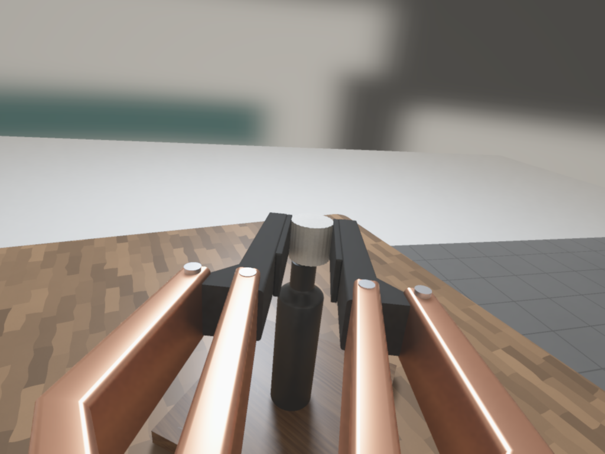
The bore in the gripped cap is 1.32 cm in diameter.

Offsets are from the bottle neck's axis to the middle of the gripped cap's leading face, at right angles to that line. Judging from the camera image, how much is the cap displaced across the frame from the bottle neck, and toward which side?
2 mm toward the right
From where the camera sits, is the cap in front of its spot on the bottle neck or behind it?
in front
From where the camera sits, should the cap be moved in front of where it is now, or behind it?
behind
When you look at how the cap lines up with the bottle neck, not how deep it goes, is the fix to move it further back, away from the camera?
Yes
